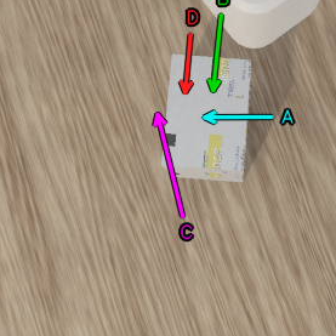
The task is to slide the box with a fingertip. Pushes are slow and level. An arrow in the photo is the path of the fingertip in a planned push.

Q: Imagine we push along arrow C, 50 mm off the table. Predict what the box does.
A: It slides, and turns clockwise by about 40° (seen from above).
